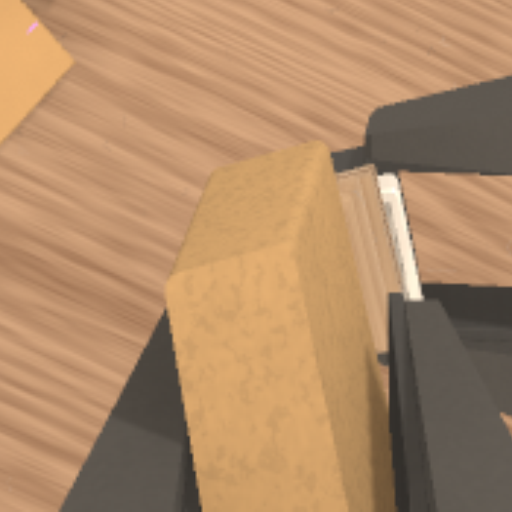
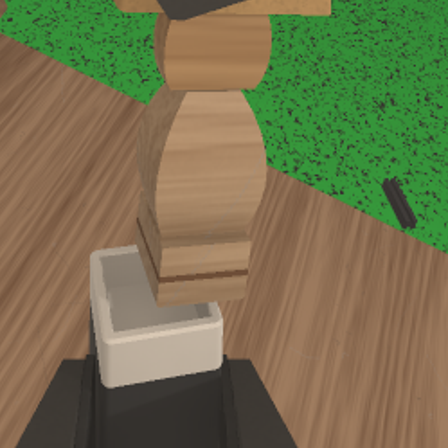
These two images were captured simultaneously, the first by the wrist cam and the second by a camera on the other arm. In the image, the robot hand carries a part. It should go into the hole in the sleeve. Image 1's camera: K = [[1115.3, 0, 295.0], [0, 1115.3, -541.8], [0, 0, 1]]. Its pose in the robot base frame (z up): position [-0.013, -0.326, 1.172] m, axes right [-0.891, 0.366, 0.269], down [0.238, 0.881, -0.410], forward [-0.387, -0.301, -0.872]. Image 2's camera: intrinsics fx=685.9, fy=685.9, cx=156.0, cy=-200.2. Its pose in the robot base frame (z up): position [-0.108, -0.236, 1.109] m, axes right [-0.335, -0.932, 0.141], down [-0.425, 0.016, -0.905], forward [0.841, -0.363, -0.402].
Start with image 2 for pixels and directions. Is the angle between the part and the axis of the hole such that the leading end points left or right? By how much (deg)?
5 degrees left
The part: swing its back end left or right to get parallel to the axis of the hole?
left
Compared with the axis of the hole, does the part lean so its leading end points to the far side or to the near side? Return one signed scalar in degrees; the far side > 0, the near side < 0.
-4
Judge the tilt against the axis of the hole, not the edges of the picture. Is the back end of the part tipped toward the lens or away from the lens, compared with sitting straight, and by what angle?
Away from the lens, 4°
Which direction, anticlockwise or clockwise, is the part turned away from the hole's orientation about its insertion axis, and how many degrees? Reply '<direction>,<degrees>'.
anticlockwise,3
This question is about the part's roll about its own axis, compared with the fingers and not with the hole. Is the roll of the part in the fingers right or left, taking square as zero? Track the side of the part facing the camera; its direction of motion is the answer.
right
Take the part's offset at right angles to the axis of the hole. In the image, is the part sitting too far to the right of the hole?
Yes
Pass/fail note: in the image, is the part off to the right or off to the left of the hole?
Off to the right
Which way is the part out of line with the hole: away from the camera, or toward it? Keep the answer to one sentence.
It is out of line away from the camera.
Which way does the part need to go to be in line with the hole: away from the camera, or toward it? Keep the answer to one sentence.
It needs to go toward the camera.
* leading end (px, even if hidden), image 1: [339, 233]
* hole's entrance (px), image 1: [349, 276]
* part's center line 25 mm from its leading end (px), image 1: [322, 289]
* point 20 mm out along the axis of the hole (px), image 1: [349, 343]
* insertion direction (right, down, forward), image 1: [0.05, 0.31, 0.95]
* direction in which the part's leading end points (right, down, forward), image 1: [0.12, 0.38, 0.92]
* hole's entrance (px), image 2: [153, 283]
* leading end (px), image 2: [187, 271]
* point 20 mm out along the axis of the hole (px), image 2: [155, 159]
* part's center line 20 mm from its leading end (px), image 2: [200, 143]
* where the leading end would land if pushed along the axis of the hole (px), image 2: [186, 278]
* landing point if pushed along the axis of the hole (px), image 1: [339, 230]
